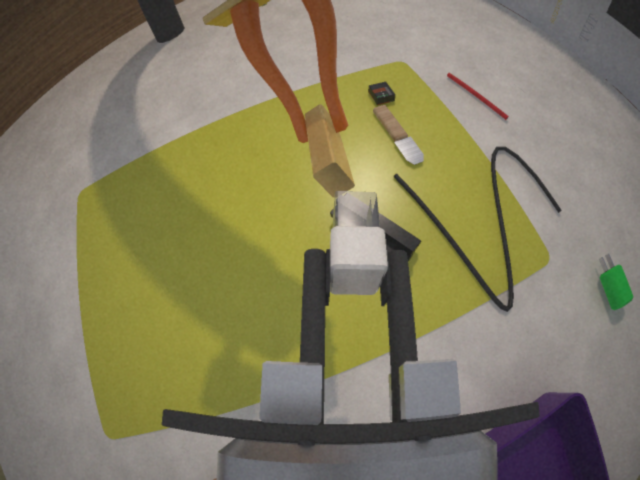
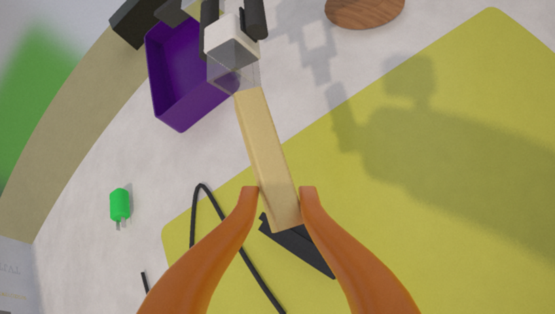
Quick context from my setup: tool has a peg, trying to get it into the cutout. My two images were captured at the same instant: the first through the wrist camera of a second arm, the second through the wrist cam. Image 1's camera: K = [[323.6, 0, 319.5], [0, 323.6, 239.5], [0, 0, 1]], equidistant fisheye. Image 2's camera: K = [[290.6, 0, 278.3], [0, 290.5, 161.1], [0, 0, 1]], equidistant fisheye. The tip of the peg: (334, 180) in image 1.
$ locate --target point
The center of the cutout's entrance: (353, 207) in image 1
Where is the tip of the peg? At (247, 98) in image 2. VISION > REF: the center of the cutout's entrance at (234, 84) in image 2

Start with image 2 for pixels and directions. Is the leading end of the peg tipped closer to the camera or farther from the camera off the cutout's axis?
Closer

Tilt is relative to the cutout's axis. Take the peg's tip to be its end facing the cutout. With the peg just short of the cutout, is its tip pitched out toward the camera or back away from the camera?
Out toward the camera

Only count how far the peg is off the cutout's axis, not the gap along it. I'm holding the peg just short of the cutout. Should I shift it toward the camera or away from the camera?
I should shift it away from the camera.

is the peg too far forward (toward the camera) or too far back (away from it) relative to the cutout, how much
too far forward, 7 mm

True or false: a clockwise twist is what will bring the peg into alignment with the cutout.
False

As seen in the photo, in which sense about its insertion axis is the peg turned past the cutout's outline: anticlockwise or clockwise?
clockwise

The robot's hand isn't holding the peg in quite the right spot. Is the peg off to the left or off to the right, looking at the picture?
It's off to the right.

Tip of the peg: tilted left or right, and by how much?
Left by 11°

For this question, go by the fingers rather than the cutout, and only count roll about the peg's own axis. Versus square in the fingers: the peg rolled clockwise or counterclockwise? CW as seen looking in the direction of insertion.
Clockwise
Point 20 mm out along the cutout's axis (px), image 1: (352, 174)
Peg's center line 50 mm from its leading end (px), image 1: (322, 127)
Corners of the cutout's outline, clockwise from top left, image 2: (212, 81), (233, 70), (256, 86), (235, 96)
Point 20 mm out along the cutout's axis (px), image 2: (237, 120)
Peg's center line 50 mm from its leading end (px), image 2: (281, 206)
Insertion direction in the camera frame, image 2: [-0.12, -0.95, 0.29]
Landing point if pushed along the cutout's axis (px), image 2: (245, 75)
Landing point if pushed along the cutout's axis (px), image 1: (334, 203)
